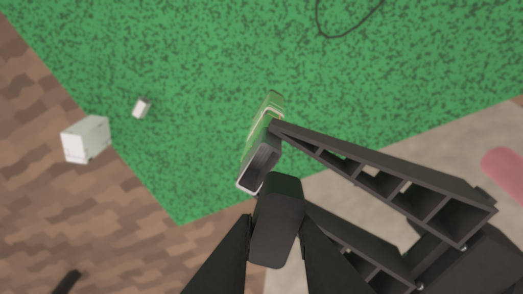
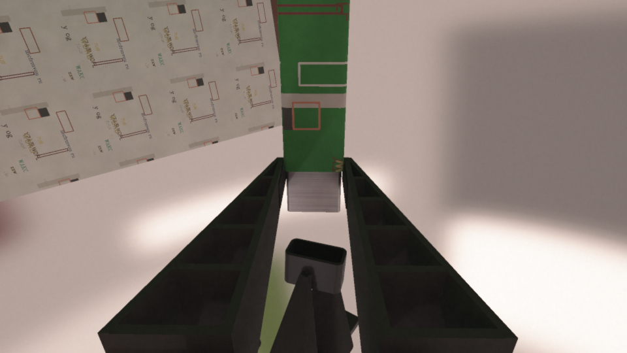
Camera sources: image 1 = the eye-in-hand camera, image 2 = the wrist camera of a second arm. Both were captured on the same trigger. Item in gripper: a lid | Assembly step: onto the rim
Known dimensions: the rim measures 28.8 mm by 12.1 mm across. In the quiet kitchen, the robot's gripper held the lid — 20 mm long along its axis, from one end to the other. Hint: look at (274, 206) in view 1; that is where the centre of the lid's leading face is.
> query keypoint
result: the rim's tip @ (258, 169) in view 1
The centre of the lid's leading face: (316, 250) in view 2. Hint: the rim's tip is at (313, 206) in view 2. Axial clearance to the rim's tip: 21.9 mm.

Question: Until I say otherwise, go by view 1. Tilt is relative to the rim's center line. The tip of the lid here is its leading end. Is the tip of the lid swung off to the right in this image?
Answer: No.
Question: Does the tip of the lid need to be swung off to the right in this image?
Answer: Yes.
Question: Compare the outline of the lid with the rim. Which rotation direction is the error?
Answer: Counterclockwise
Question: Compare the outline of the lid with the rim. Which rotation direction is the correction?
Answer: Clockwise
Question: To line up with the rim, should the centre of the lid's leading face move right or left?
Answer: left
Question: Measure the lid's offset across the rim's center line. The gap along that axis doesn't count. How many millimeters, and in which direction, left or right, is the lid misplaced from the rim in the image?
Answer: 9 mm, right
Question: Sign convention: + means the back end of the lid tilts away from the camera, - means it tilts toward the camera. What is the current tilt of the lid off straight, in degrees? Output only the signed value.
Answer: -3
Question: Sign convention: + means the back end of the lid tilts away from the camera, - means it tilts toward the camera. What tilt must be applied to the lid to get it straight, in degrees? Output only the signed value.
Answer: +3
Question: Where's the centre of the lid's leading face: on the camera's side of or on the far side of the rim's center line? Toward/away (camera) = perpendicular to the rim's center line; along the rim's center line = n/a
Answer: far side
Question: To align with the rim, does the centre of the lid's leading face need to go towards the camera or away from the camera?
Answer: towards
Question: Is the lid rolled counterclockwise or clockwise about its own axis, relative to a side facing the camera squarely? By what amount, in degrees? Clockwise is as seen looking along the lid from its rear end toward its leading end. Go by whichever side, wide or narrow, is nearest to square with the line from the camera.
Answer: clockwise, 18°
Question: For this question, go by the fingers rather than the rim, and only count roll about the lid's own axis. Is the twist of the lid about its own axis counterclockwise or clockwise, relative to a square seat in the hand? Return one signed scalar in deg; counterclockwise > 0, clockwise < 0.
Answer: -18
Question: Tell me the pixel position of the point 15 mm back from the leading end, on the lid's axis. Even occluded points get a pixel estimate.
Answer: (275, 225)
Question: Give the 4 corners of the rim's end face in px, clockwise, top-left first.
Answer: (262, 141), (283, 153), (254, 196), (234, 185)
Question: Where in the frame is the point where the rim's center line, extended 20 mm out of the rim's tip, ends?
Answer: (254, 189)
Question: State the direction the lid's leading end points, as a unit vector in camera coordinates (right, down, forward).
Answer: [0.02, -0.33, 0.94]
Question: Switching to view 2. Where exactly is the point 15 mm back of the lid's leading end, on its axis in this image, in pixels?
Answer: (314, 272)
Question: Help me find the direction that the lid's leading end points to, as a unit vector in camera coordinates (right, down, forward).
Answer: [0.06, -0.91, -0.42]
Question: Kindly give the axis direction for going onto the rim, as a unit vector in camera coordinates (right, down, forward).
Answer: [0.00, -0.90, -0.43]
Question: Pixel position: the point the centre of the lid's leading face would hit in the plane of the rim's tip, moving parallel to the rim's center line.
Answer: (316, 217)
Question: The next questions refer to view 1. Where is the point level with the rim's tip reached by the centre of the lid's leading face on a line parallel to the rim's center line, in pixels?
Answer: (275, 182)
